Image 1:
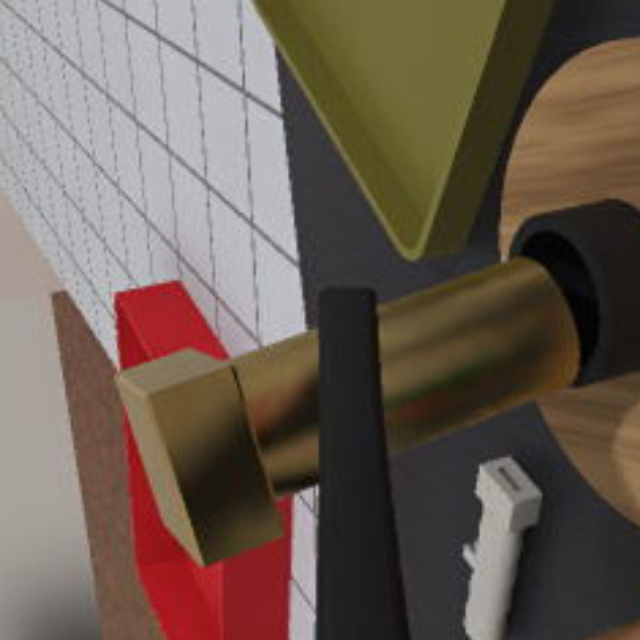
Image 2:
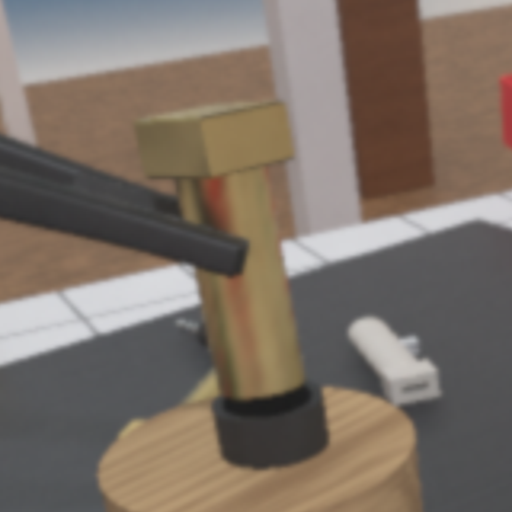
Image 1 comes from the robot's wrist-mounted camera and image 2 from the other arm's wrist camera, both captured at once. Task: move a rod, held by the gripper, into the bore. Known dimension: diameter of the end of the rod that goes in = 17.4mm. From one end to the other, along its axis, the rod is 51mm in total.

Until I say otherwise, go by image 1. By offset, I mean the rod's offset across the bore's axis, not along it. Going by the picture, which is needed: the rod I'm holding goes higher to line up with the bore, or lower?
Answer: higher
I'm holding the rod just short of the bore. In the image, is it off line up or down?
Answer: down
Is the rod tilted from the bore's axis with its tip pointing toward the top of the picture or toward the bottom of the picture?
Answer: up
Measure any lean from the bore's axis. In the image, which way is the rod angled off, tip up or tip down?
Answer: Tip up
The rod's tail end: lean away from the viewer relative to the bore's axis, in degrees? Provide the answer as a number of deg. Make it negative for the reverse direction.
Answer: 5
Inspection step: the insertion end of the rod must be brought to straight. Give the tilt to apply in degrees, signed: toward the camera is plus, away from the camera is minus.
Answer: -5°
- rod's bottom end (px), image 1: (538, 323)
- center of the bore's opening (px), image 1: (555, 301)
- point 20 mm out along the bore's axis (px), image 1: (413, 335)
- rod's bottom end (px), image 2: (262, 384)
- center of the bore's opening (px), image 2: (267, 399)
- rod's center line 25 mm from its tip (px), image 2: (237, 256)
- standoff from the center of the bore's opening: 2 mm
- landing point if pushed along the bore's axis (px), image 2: (264, 394)
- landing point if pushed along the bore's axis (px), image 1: (552, 320)
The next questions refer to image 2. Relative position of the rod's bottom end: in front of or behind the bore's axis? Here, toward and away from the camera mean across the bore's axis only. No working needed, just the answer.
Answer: behind
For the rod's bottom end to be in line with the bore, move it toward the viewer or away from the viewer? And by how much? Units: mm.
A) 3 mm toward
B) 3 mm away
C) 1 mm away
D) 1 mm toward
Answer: A
